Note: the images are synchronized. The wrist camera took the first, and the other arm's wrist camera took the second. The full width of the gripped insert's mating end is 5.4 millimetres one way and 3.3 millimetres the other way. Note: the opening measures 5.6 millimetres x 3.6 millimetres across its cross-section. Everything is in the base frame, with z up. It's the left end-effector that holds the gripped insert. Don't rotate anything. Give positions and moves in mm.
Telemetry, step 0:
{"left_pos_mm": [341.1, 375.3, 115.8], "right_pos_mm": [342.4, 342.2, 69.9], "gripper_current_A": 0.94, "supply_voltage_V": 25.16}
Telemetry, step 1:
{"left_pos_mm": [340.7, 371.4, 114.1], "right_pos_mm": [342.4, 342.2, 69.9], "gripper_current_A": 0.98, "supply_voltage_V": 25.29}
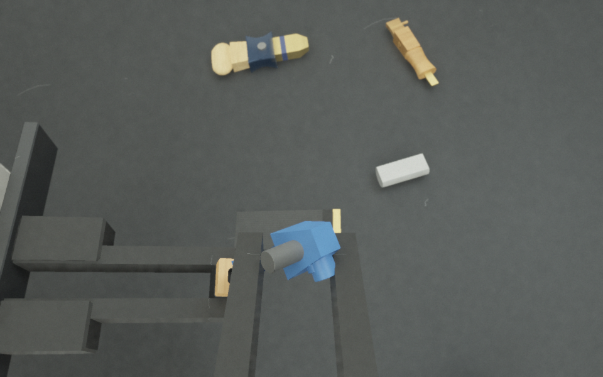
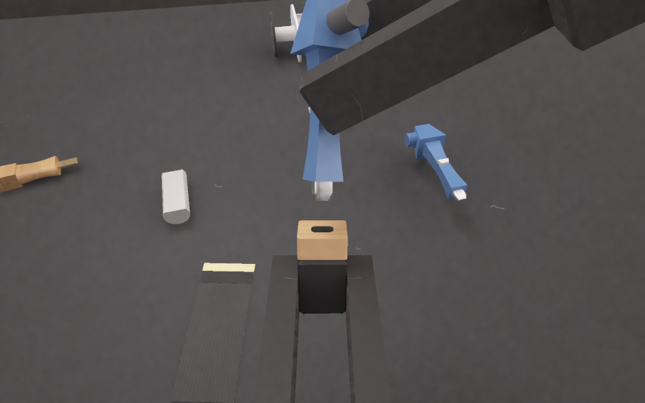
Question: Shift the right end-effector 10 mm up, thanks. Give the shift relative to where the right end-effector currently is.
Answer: [0.0, 0.0, 10.0]
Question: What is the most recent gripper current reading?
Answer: 0.98 A
